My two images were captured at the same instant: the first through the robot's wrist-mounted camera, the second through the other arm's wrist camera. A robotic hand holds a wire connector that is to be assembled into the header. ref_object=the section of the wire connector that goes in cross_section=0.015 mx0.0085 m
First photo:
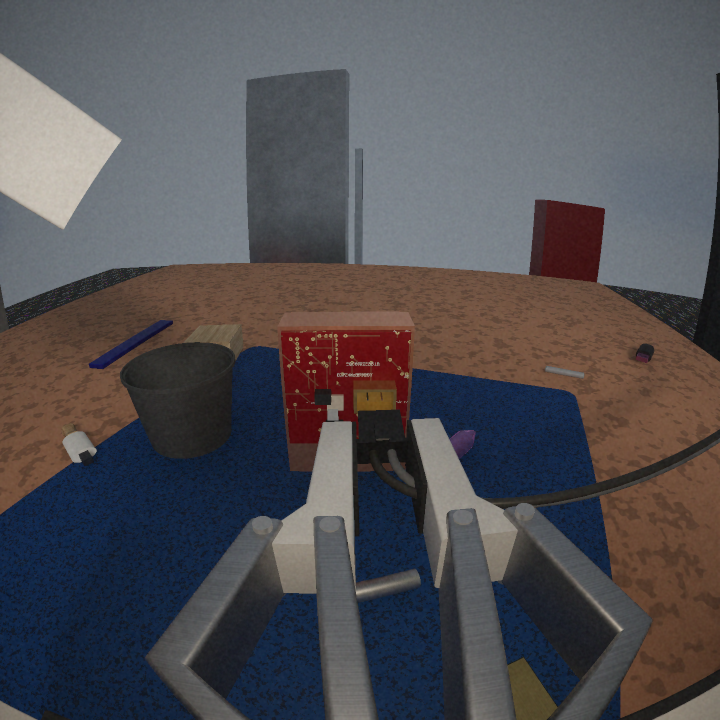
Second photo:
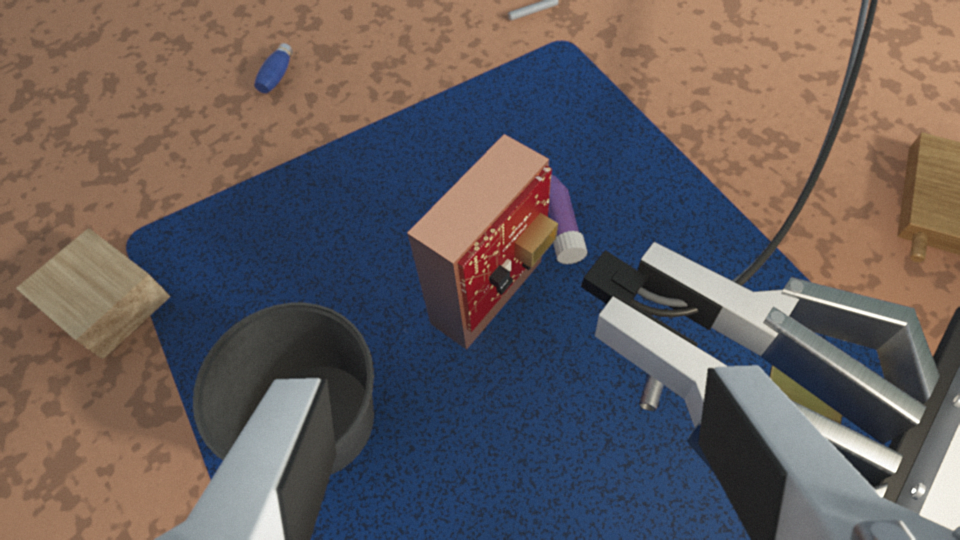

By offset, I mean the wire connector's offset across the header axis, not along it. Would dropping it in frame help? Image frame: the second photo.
Yes

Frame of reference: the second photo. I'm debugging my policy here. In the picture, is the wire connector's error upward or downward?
Upward

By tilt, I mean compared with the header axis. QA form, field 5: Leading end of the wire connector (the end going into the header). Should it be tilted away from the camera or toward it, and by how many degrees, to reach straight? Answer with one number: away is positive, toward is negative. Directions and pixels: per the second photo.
4°

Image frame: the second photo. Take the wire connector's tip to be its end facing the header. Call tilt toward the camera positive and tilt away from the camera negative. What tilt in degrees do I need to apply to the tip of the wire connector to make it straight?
-4°

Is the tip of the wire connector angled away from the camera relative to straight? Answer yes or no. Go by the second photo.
no

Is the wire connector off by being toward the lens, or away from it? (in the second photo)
Toward the lens, 4.2 mm.

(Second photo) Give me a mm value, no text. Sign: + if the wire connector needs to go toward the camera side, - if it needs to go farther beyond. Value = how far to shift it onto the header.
-4.2

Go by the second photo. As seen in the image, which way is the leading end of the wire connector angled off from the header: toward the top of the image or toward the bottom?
top
